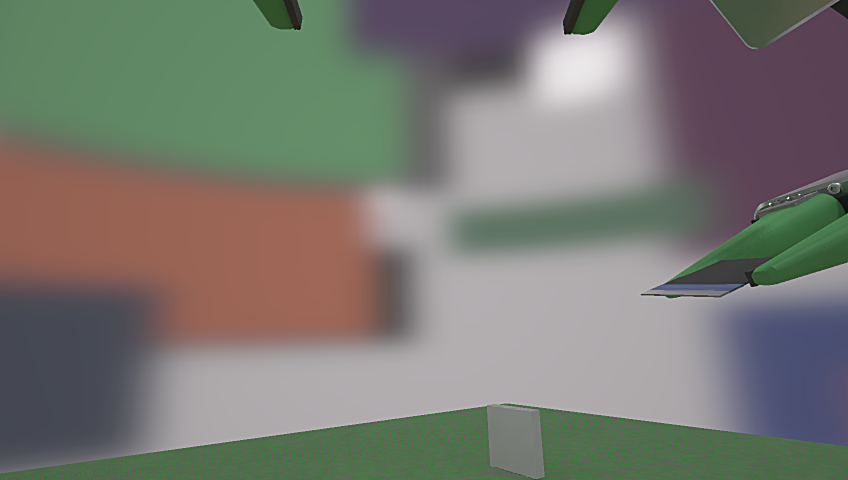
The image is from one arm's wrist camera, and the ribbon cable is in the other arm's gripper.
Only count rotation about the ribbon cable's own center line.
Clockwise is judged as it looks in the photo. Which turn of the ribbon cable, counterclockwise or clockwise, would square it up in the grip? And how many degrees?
8° counterclockwise
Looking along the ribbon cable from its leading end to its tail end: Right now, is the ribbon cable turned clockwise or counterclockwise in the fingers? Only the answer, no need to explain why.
clockwise
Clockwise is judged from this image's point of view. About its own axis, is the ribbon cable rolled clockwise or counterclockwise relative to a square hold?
clockwise
